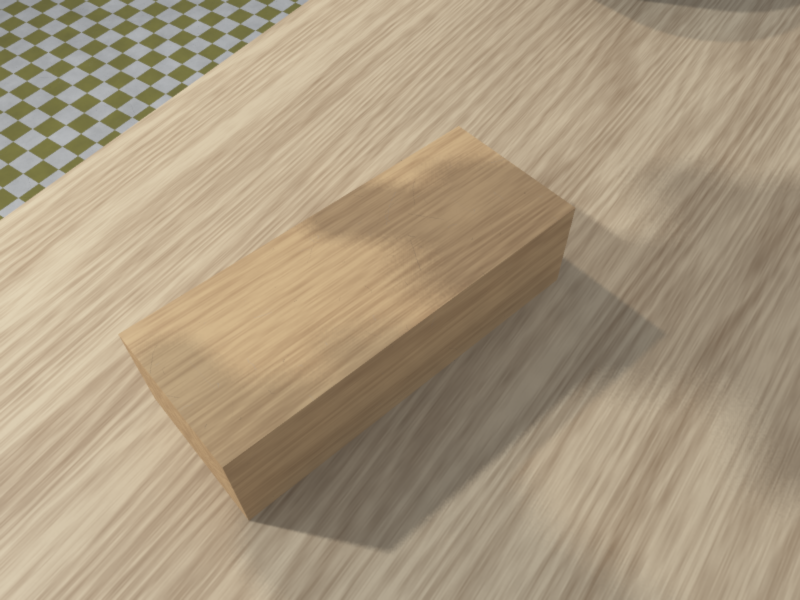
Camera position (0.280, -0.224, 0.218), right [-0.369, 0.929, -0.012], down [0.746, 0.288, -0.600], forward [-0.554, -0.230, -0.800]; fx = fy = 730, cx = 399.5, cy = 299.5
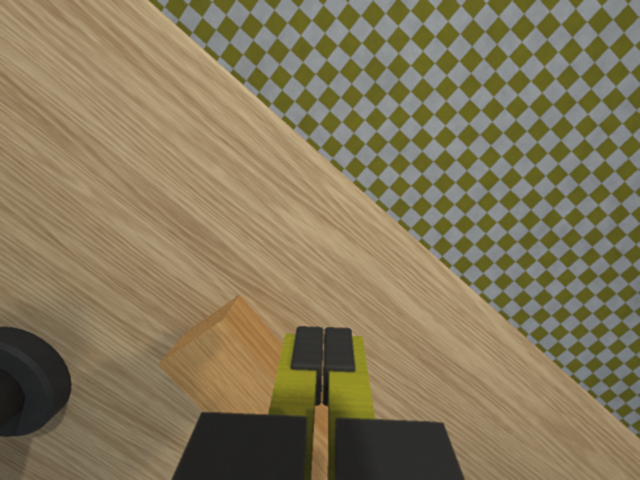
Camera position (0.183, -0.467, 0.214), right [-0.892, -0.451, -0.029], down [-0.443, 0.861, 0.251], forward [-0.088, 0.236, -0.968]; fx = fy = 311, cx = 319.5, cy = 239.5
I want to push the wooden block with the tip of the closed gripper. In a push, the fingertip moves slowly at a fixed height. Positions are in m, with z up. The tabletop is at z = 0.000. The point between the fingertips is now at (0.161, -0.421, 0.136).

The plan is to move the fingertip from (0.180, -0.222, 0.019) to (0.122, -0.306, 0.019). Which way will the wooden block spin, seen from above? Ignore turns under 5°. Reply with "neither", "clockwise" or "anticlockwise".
anticlockwise
